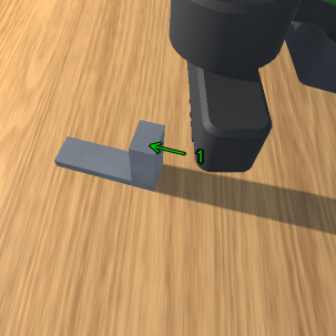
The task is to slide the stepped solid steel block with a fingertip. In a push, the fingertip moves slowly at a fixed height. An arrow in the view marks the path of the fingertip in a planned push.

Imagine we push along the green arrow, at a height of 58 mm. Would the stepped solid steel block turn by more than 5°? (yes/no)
no
